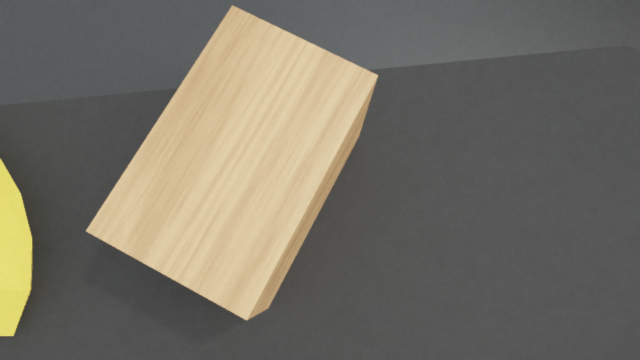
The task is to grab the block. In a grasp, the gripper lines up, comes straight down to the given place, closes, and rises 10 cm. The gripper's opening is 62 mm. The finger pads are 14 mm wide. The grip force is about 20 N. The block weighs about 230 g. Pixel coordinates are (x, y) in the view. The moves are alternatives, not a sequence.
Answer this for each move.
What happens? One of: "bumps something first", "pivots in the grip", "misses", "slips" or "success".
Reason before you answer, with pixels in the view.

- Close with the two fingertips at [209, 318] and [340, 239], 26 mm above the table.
Way in: clear.
The fingers overlap it by 42 mm from their tips.
They meet a corner or a slope.
That's too steep for friction to hold.
Answer: slips

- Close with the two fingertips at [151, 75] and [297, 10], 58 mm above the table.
Way in: clear.
The fingers overlap it by 9 mm from their tips.
They meet a corner or a slope.
That's too steep for friction to hold.
Answer: slips
